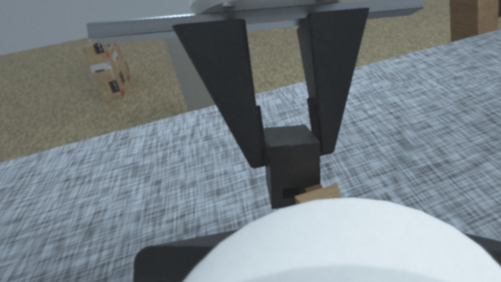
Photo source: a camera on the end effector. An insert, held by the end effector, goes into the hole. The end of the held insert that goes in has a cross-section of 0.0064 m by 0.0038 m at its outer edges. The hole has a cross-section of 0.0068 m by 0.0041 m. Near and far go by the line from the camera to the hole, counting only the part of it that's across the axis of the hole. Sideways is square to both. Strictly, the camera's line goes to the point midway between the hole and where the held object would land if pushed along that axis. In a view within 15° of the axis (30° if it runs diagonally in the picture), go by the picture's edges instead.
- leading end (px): (313, 190)
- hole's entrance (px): (291, 192)
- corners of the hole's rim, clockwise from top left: (282, 188), (300, 186), (300, 197), (282, 199)
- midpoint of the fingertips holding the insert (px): (350, 233)
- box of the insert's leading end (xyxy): [304, 183, 322, 196]
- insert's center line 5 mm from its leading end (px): (316, 195)
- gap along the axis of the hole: 0.7 mm
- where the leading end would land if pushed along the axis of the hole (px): (313, 189)

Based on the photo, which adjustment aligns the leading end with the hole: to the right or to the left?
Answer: left

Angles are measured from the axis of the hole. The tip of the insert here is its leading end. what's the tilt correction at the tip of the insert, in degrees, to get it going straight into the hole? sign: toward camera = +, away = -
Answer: -6°

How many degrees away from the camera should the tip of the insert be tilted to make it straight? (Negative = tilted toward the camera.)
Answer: 6°

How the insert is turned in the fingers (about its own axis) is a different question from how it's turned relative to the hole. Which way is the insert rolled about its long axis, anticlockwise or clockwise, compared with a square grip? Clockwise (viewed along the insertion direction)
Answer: anticlockwise

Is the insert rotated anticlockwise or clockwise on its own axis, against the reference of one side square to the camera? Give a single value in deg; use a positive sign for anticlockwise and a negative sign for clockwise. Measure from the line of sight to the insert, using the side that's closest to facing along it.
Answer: -16
